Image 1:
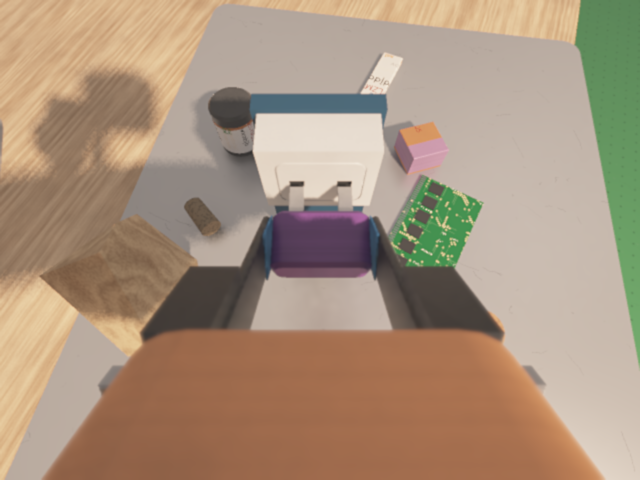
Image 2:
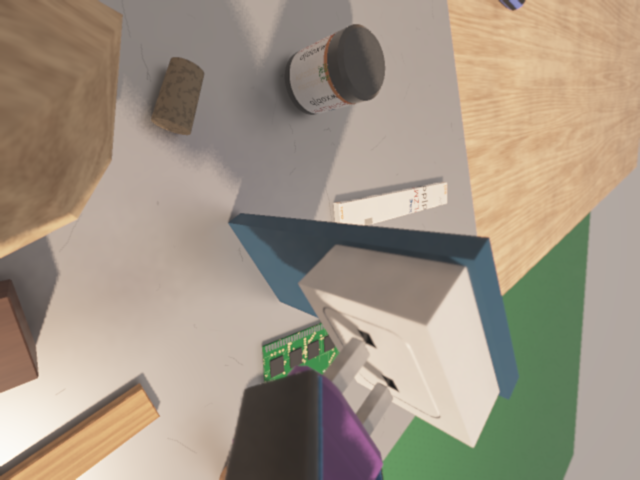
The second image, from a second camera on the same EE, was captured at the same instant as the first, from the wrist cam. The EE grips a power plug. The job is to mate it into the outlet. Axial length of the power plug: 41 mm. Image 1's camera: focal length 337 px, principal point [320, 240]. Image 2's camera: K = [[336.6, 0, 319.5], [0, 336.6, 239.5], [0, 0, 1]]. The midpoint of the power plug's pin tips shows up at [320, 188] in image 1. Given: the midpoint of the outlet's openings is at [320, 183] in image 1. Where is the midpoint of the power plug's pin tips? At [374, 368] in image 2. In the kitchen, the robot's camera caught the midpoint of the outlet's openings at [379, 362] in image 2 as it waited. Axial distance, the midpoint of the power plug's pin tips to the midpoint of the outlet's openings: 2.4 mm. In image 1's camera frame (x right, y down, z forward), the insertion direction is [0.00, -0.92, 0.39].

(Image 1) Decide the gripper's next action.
It's lined up and straight, so guide it straight in.
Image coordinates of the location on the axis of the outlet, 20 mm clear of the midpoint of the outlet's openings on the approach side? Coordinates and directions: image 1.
[320, 222]
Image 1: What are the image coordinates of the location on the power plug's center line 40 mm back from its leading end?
[321, 270]
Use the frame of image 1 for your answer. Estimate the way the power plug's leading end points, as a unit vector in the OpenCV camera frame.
[0.00, -0.92, 0.39]
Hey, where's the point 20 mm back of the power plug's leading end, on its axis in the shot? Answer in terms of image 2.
[333, 426]
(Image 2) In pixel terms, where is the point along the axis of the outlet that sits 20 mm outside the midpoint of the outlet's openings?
[339, 419]
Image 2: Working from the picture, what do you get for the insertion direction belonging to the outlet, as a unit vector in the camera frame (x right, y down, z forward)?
[0.63, -0.61, 0.47]
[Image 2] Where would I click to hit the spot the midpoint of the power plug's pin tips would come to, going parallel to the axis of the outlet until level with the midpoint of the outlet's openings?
[379, 362]
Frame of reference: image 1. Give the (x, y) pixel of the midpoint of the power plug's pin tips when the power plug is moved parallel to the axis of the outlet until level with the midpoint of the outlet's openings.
[320, 184]
